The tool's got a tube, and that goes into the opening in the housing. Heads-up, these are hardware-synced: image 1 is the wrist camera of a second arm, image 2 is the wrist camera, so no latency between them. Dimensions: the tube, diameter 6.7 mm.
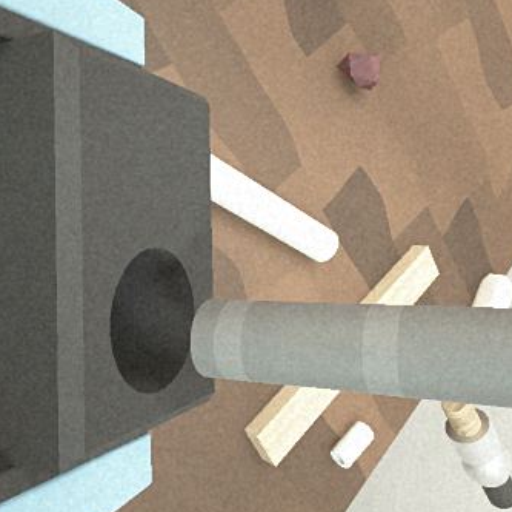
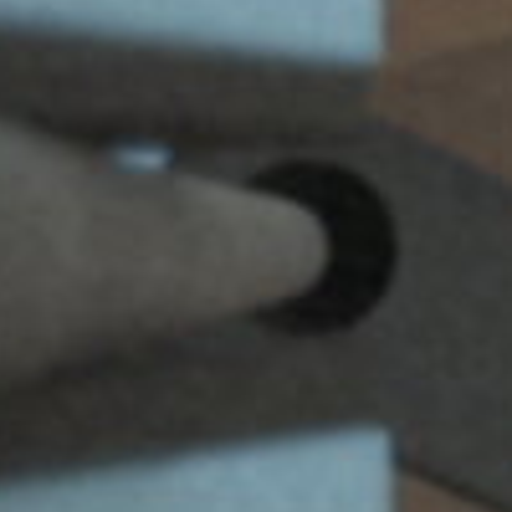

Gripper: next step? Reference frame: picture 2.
It's lined up and straight, so push it straight in.

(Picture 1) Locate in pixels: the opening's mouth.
(156, 319)

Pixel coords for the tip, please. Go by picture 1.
(210, 337)

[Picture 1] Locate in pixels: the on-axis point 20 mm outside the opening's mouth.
(378, 330)

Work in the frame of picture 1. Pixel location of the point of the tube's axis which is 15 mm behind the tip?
(382, 348)

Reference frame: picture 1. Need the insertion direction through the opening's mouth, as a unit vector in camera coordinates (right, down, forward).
[-0.89, 0.03, 0.46]

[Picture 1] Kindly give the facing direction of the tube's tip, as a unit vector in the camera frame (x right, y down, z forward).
[-0.89, 0.03, 0.46]

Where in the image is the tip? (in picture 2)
(276, 250)

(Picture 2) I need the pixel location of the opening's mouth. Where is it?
(307, 248)

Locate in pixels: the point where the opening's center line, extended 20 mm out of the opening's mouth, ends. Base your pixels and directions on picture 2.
(281, 248)

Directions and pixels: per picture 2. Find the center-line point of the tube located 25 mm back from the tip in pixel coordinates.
(235, 250)

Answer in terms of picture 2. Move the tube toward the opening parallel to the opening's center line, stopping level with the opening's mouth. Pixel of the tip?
(283, 249)

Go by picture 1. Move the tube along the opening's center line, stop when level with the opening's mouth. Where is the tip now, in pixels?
(162, 334)
